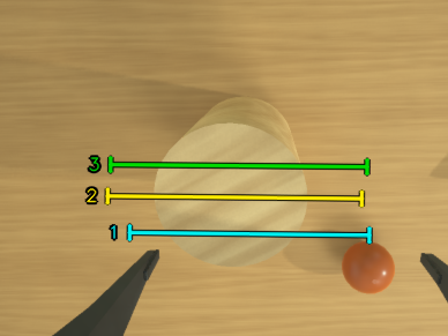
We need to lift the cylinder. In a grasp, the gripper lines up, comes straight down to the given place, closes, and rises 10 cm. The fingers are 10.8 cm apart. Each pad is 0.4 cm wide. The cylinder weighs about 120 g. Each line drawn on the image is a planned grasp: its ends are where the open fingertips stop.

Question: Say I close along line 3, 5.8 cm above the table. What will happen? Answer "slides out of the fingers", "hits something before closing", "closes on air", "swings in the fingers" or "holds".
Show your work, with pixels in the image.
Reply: Open fingertips: (110, 164) and (367, 166)
Way in: clear.
The fingers overlap it by 2.7 cm from their tips.
Width at the pads: 5.4 cm
Once gripped, the pads press on it about 5° from head-on.
Weight: about 120 g
Center of mass: (238, 166), 0.5 cm horizontally from the middle of where it's gripped
The pads can hold that.
Answer: holds
